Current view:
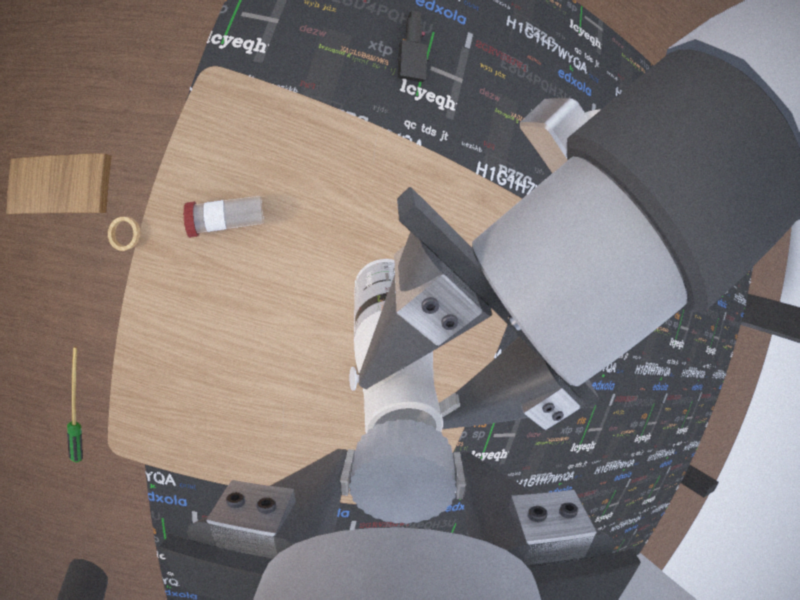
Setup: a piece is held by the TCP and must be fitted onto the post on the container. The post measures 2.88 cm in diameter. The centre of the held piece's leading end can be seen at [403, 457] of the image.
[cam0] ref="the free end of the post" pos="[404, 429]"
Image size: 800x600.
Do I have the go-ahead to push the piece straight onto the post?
Not yet. Swing the piece's back end 6° right and 11° away from the camera, pivoting on its leading end. Move the piece 1.7 mm right and 2.3 mm toward the camera. Then guide it straight on.

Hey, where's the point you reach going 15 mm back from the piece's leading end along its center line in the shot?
[402, 487]

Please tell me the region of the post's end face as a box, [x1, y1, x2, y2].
[367, 404, 441, 452]

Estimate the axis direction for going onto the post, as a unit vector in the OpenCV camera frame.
[-0.10, -0.50, 0.86]

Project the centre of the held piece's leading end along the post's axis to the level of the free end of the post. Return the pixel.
[400, 434]
